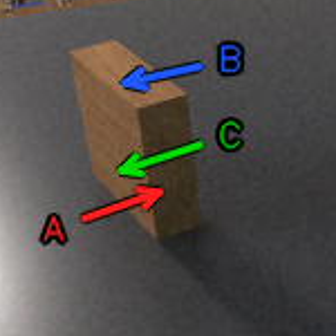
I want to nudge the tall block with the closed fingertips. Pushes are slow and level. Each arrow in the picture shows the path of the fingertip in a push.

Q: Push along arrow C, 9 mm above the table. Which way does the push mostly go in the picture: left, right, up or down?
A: left

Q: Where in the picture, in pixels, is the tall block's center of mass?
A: (135, 138)

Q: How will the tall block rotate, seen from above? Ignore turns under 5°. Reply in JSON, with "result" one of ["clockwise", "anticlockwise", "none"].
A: {"result": "anticlockwise"}
